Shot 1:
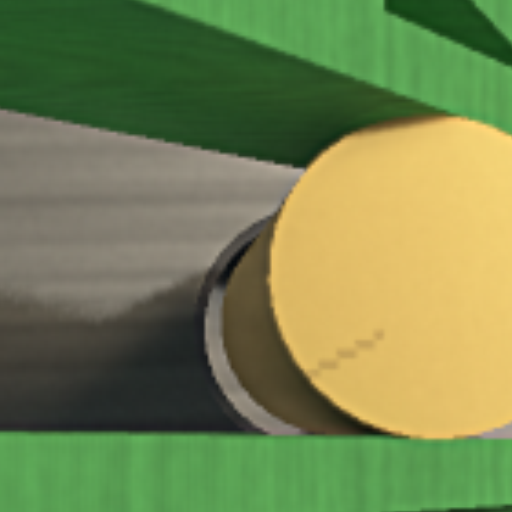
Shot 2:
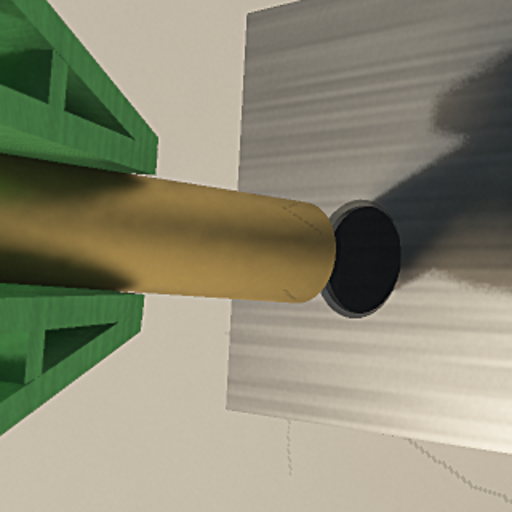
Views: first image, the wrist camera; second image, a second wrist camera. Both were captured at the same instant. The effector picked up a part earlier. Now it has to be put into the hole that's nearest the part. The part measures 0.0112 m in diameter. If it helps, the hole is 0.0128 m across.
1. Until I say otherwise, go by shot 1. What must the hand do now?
It's lined up and straight, so push it straight in.
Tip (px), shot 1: [335, 325]
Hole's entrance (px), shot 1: [327, 332]
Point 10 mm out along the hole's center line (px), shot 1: [342, 325]
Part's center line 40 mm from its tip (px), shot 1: [427, 282]
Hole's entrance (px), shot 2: [356, 259]
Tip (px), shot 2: [299, 252]
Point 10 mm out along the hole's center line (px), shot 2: [294, 252]
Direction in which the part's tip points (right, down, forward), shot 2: [0.71, 0.03, 0.71]
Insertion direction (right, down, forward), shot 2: [0.71, 0.03, 0.71]
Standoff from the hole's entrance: 9.6 mm
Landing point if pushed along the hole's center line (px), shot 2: [358, 259]
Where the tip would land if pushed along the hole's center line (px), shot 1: [320, 332]
